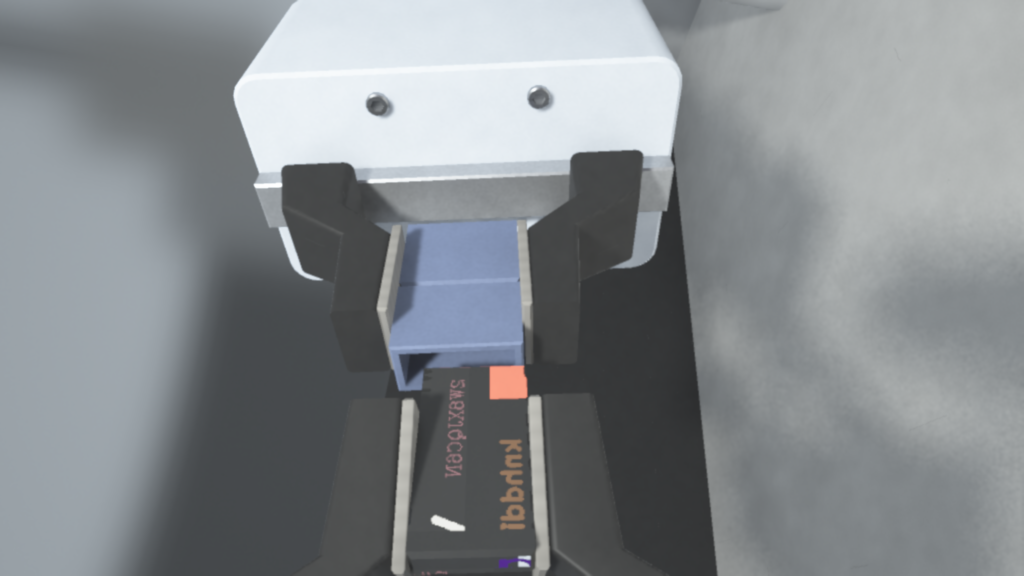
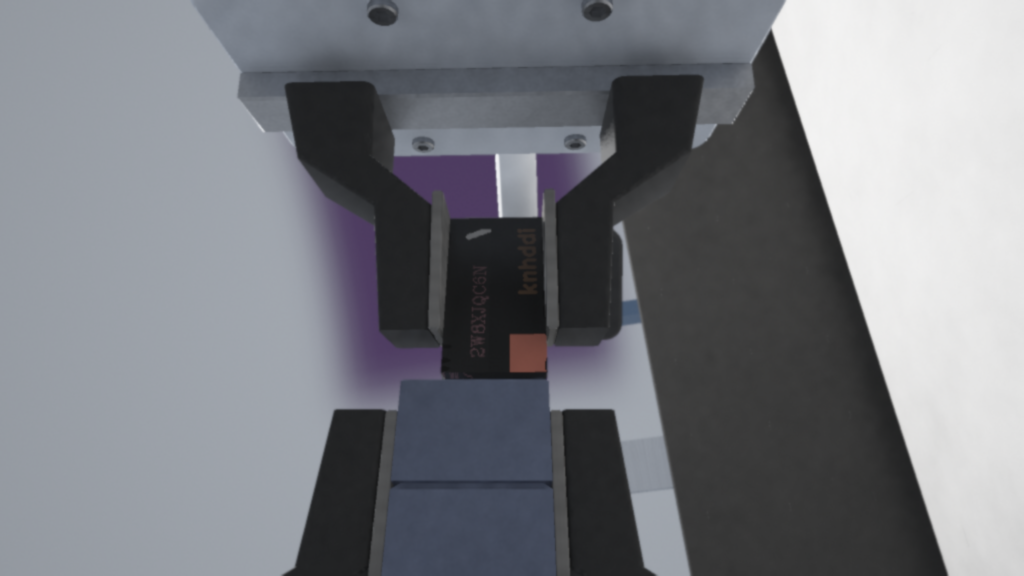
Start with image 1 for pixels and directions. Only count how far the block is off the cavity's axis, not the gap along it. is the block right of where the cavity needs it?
yes
